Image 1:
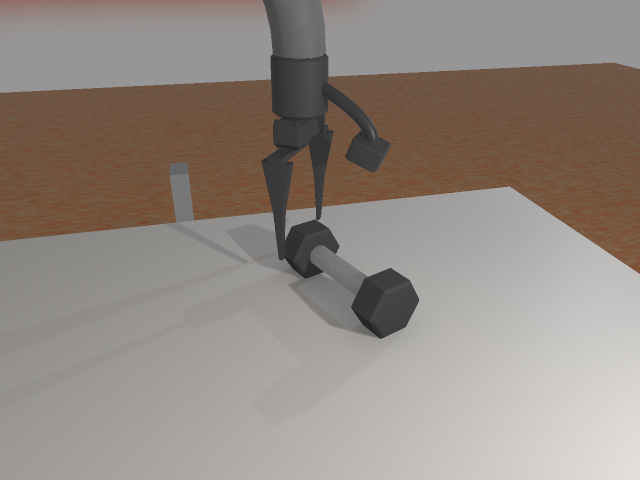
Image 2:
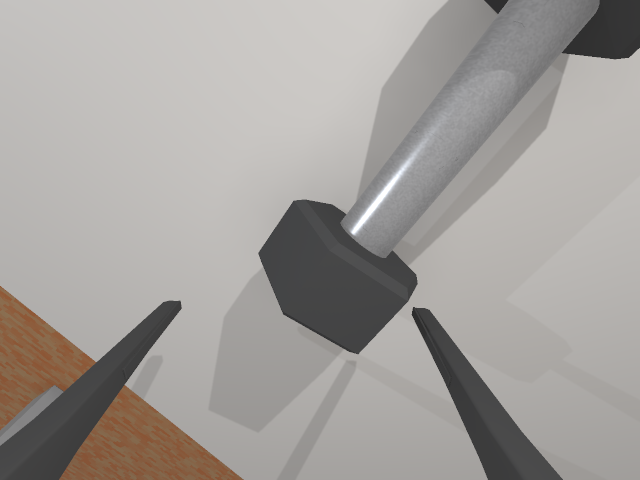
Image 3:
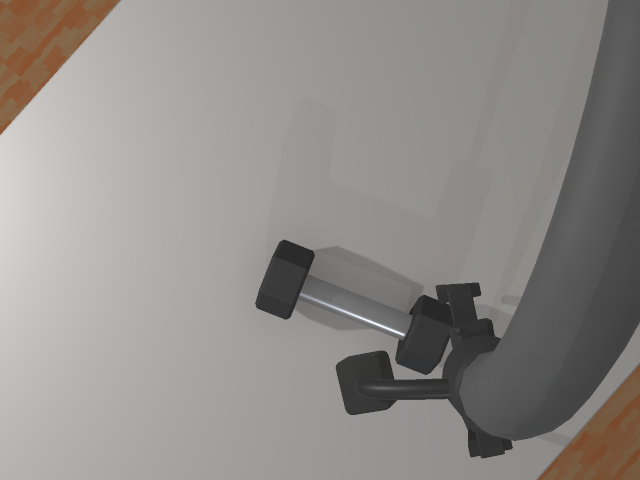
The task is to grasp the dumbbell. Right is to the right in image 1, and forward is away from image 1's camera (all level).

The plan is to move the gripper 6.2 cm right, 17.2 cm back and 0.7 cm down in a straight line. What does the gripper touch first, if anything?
The dumbbell
